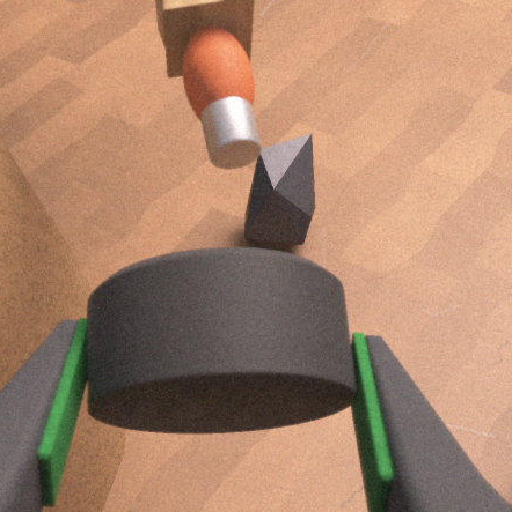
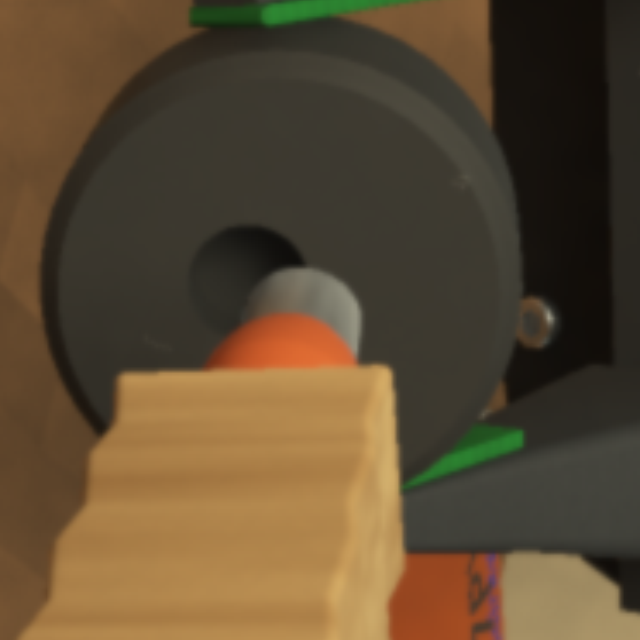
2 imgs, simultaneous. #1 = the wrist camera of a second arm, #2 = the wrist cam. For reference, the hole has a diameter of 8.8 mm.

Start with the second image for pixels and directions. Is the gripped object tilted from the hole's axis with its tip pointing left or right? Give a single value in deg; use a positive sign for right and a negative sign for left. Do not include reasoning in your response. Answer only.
+2

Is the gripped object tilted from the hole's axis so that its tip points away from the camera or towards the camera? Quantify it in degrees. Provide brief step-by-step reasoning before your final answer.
If it were straight, the gripped object would be seen about 17° from end-on
It's seen about 25° from end-on
Its rear end leans 25 - 17 = 8° away from the camera, so its tip points towards the camera
So: Towards, 8°

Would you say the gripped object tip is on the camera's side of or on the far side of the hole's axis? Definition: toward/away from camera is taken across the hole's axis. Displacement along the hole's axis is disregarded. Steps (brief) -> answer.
The second image: tip at (302, 321), hole at (248, 284)
The first image: tip at (235, 154), hole at (223, 297)
Let g be the gap along the axis, d the offset away from the second image's camera, and s the offset to the right in the second image
s ≈ 4.1 mm
In the second image it looks 1.4 mm out along the axis: 0.28 g + 0.96 d - 0.04 s = 1.4
In the first image it looks 20.2 mm out along the axis: 0.94 g - 0.08 d + 0.33 s = 20.2
Solving: g = 19.7 mm, d = -4.1 mm
So: Camera's side

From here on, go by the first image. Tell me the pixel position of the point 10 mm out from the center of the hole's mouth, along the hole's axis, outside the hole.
(218, 232)

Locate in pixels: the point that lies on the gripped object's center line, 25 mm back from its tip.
(204, 21)

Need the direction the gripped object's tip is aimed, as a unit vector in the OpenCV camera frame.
[0.16, 0.89, -0.43]

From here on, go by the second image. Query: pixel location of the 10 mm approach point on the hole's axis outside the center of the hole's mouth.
(237, 325)

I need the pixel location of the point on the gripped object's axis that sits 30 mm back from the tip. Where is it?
(241, 550)

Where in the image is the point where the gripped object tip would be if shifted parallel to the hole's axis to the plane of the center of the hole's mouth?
(317, 240)

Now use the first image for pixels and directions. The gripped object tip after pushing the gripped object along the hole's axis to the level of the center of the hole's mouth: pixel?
(245, 283)
